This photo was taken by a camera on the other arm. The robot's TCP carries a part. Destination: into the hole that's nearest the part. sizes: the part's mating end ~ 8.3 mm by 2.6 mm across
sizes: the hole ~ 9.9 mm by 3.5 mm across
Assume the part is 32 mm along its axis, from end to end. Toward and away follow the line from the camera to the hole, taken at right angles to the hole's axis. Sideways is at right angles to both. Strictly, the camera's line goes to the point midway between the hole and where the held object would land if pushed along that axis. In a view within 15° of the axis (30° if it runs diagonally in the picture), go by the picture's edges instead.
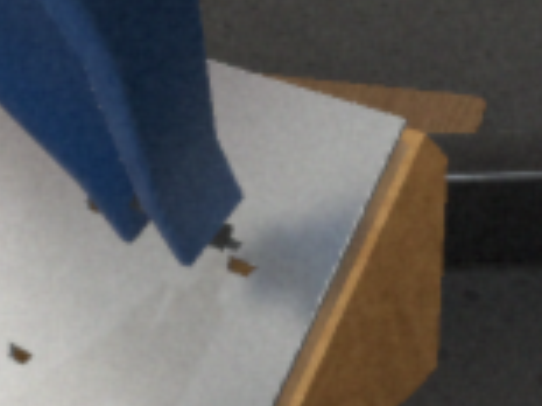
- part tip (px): (229,244)
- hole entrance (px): (239,267)
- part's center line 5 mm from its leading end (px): (218,238)
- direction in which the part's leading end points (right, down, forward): [0.42, 0.35, 0.84]
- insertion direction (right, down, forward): [0.42, 0.35, 0.84]
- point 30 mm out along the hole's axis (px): (172,229)
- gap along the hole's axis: 3 mm
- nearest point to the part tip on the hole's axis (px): (232,263)
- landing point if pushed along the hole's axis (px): (236,248)
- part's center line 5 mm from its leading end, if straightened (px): (218,238)
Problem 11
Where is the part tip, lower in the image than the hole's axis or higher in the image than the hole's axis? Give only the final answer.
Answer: higher
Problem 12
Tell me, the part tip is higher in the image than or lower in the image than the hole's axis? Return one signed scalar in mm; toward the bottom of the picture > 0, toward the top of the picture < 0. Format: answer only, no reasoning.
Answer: -4
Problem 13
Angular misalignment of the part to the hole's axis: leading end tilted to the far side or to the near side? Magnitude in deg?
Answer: Can't tell exactly from this view: somewhere between 15 degrees to the near side and 24 degrees to the far side. A closer look or another angle would help.
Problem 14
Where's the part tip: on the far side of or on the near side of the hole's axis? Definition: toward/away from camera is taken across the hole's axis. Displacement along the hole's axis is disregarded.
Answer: far side
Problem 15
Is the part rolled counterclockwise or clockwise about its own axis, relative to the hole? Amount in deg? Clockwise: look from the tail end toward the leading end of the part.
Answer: Hard to tell from this view: somewhere between 7 degrees clockwise and 24 degrees counterclockwise. A closer look or another angle would help.
